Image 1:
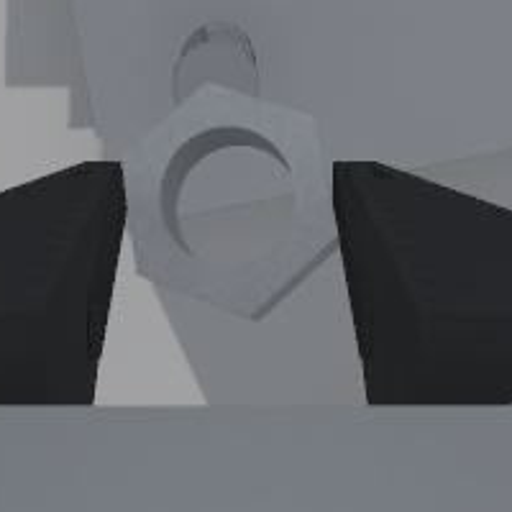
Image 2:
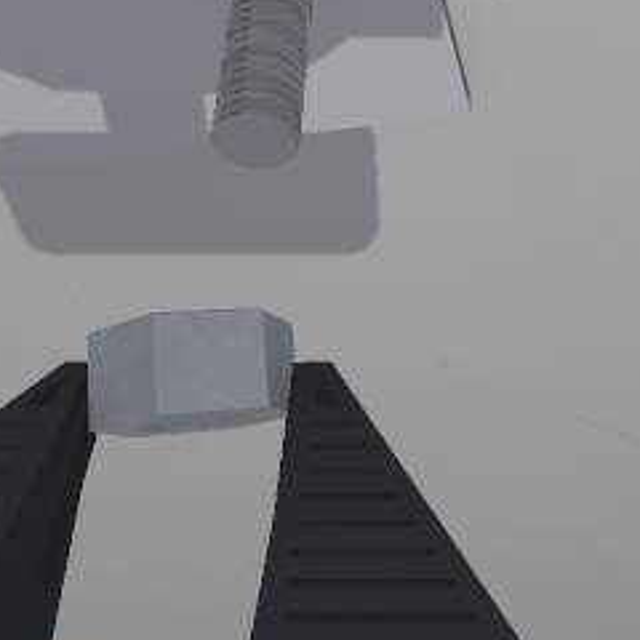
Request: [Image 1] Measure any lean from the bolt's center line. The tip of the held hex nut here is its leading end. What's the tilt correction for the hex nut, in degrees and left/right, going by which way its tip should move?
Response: 7° left

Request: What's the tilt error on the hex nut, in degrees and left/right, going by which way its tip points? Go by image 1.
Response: 7° right

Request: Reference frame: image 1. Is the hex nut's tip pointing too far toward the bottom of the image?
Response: Yes

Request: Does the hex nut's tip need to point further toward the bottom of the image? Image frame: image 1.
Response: No

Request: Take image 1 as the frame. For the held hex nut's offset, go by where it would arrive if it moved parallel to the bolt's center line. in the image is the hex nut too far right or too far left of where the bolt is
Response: too far right

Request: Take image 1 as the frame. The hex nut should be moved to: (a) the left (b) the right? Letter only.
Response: a

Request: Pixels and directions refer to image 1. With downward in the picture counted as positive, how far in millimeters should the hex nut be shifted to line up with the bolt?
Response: -8.7 mm
